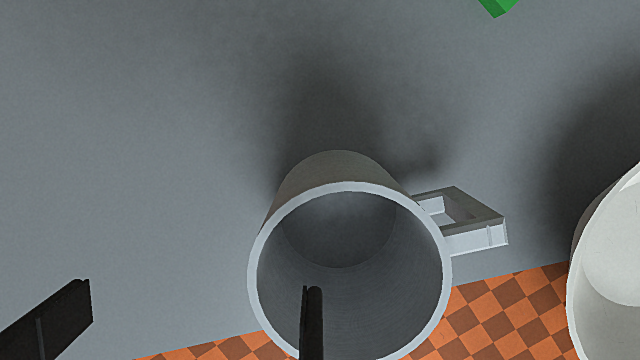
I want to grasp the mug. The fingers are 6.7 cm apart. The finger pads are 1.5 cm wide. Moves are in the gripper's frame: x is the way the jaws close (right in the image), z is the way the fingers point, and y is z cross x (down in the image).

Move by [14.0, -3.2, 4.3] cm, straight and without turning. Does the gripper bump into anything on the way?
Yes.

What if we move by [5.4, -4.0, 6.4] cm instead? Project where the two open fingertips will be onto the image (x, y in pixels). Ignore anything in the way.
[283, 153] and [426, 158]

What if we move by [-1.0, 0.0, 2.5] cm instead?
[103, 265] and [278, 270]

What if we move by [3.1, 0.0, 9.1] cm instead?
[245, 217] and [365, 221]

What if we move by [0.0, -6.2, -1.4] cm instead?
[35, 101] and [306, 110]

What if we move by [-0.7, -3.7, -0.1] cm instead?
[56, 186] and [282, 193]

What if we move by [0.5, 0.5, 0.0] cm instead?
[109, 314] and [318, 320]
